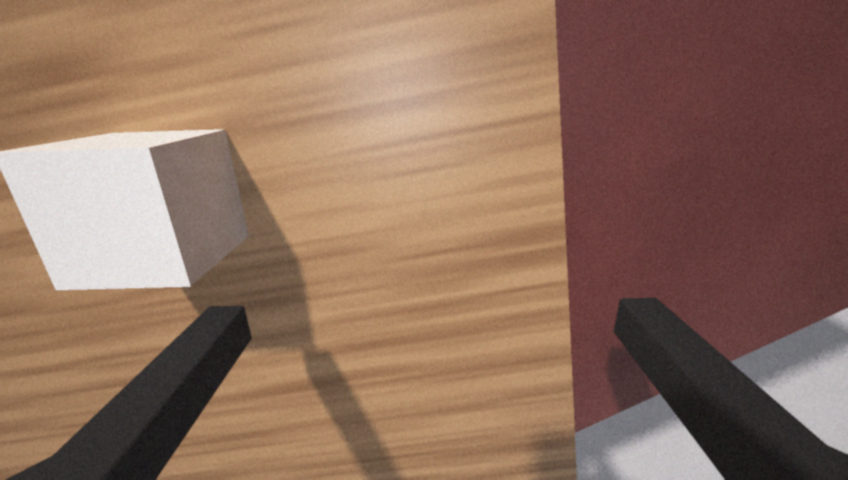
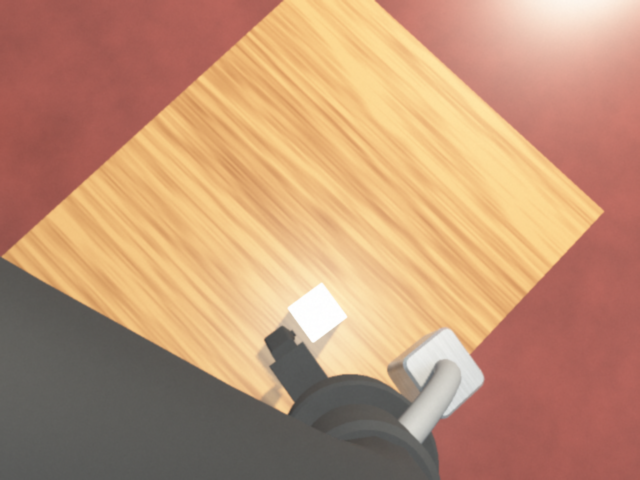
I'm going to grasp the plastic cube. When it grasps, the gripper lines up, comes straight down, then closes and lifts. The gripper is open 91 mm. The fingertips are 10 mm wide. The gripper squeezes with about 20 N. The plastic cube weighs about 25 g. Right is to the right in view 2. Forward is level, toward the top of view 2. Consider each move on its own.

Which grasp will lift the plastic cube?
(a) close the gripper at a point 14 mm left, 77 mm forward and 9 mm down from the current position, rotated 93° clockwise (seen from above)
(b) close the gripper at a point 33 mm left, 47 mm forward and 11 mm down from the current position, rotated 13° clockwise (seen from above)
(a)

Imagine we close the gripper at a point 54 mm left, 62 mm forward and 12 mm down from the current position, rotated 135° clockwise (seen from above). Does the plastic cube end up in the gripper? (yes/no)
no

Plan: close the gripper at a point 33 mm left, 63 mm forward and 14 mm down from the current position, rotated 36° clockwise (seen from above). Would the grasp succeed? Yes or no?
No

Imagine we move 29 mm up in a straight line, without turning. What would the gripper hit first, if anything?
Nothing

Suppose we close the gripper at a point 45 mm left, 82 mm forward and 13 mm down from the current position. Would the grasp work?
No

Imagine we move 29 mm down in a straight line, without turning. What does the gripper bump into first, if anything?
The table

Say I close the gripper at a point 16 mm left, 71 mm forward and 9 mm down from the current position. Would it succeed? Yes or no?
Yes

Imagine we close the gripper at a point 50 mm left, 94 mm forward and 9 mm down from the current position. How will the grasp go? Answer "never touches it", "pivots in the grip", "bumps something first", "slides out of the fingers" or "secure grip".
bumps something first

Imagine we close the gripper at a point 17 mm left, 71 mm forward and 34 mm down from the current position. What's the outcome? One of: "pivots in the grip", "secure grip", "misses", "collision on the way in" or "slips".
collision on the way in

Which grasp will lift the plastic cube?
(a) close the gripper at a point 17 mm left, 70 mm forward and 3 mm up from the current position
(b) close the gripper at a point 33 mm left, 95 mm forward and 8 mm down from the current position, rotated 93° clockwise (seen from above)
(a)
